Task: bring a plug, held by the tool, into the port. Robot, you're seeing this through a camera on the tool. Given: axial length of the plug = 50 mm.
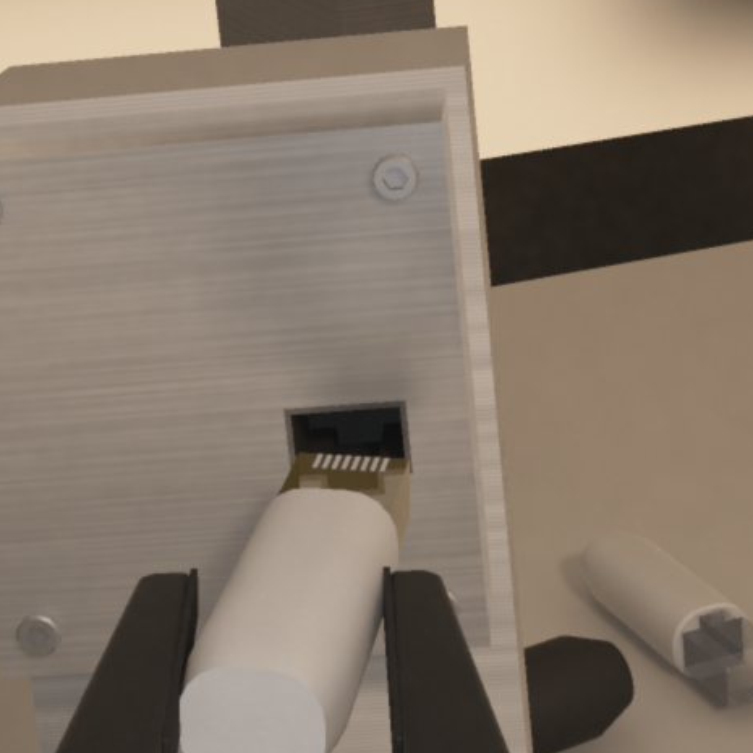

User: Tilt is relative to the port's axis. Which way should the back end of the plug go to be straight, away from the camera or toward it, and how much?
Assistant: Toward the camera, 2 degrees.

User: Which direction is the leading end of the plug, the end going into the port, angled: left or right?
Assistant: right

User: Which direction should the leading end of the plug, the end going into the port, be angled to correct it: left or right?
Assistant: left

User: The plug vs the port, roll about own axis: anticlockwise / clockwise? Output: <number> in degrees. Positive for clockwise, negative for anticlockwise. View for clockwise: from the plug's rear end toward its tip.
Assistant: +5

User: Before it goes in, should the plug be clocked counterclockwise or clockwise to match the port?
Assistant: counterclockwise

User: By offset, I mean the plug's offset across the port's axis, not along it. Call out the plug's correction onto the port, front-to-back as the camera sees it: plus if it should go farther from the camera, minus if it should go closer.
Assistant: +1.2 mm

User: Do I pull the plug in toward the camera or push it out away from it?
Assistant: Push it out away from the camera, 1.2 mm.

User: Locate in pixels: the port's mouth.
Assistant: (348, 441)

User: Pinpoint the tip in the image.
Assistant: (354, 484)

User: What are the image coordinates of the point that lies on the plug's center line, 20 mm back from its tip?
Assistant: (319, 568)

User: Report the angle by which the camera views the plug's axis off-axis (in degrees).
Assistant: 25

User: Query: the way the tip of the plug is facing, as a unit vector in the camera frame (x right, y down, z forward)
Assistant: [0.16, -0.22, 0.96]

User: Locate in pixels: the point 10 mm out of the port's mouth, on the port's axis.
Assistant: (341, 475)

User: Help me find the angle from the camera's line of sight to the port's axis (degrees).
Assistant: 21

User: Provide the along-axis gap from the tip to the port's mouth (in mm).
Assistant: 14.9

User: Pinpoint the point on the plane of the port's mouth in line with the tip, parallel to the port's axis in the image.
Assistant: (363, 433)

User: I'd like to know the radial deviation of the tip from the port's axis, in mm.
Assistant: 2.0
